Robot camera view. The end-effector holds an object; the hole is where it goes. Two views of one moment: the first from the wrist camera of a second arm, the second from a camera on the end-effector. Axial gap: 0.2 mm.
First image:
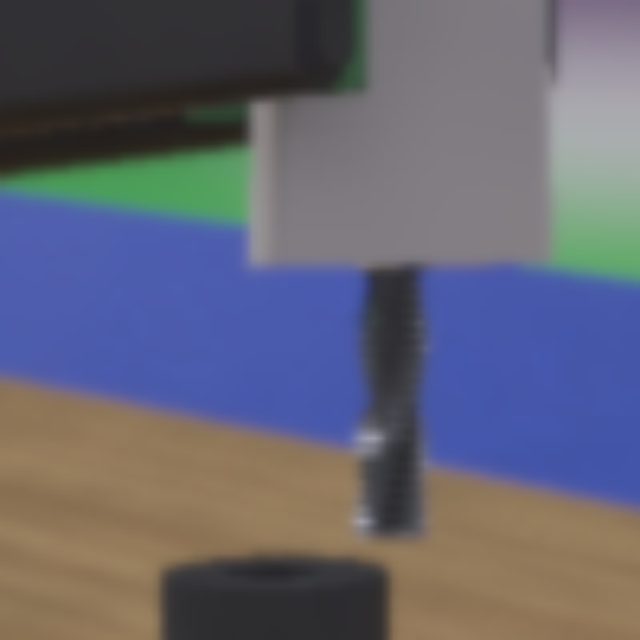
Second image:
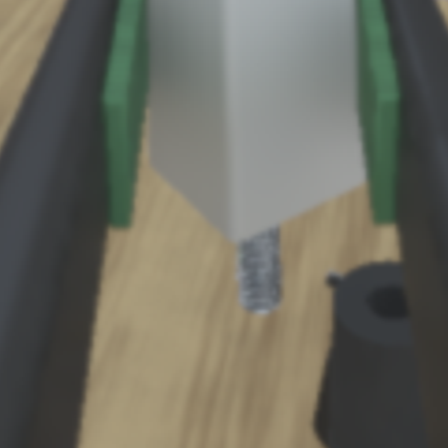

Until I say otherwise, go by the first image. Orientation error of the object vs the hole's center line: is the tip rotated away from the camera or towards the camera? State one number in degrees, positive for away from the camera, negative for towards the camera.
-1.0
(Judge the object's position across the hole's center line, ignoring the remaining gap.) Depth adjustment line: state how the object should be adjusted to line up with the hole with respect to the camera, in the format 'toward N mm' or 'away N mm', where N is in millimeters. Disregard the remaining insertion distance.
toward 15.6 mm
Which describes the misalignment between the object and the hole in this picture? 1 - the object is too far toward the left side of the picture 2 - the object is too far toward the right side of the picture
2
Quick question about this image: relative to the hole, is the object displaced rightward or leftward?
It's displaced rightward.
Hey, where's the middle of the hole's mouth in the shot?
(274, 570)
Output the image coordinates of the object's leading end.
(391, 536)
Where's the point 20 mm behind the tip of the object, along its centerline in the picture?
(393, 276)
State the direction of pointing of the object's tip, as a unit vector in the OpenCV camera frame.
[0.00, 0.99, 0.16]
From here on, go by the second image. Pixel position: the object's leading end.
(260, 300)
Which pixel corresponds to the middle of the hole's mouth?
(392, 301)
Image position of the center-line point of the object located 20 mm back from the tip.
(256, 176)
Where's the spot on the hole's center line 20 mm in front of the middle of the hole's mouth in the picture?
(397, 177)
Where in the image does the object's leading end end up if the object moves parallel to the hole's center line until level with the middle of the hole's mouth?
(260, 301)
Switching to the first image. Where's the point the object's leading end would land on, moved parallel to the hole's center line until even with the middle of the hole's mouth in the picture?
(391, 539)
